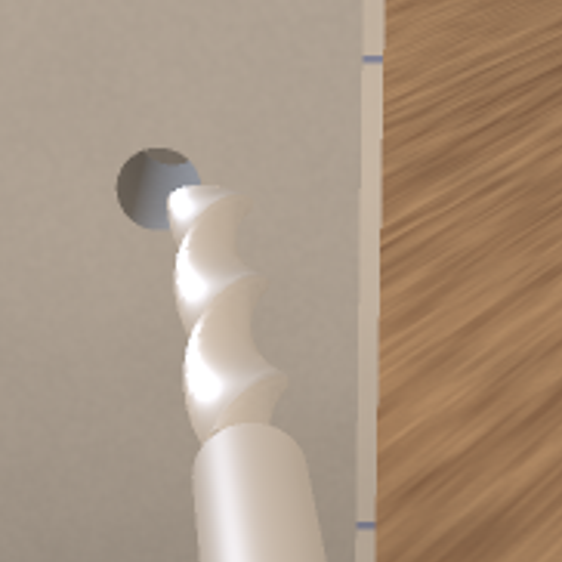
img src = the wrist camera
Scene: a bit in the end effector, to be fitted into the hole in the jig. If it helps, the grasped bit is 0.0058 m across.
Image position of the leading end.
x=210, y=203
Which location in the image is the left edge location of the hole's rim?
x=116, y=182
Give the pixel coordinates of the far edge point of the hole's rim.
x=152, y=230
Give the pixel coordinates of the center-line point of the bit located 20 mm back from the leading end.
x=226, y=316
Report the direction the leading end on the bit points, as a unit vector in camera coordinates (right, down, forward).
[-0.08, -0.46, 0.89]
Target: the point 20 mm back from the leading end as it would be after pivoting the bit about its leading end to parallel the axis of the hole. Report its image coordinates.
x=198, y=299
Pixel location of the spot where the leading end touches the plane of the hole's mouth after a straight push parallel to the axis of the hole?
x=216, y=152
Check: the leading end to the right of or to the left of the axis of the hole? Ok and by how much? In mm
right, 3.7 mm
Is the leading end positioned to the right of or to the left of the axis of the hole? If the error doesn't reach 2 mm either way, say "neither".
right
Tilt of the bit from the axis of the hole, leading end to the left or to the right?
left
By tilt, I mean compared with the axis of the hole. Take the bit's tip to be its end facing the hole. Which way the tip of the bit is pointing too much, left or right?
It points too much to the left.
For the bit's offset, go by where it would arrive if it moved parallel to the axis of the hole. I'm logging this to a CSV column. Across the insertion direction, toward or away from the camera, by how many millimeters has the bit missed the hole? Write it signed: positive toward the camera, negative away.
3.5
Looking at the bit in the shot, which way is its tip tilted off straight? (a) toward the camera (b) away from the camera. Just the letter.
a
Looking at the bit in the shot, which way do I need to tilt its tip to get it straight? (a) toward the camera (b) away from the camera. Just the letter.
b
